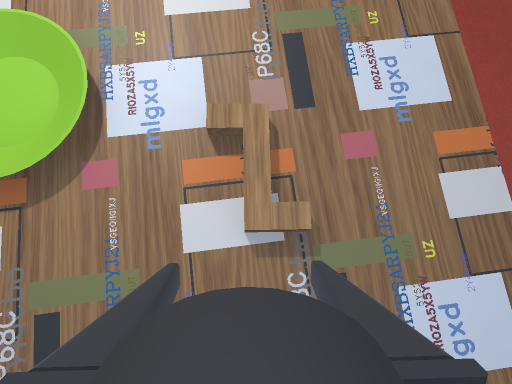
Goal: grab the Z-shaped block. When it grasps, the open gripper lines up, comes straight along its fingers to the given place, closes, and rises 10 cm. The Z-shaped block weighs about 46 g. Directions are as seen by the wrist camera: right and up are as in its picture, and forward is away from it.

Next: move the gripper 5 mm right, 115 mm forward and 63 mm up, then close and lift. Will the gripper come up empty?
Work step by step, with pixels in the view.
Open fingertips: (218, 165) and (292, 164)
Their height above the table: 9 mm
Way in: clear.
The fingers overlap it by 16 mm from their tips.
Width at the pads: 21 mm
Once gripped, the pads press on it head-on.
Weight: about 46 g
Center of mass: (256, 167)
The pads can hold that.
Answer: No

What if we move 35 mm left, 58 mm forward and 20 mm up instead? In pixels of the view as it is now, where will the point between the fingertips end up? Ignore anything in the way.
(197, 220)

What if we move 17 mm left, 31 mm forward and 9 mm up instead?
(219, 243)
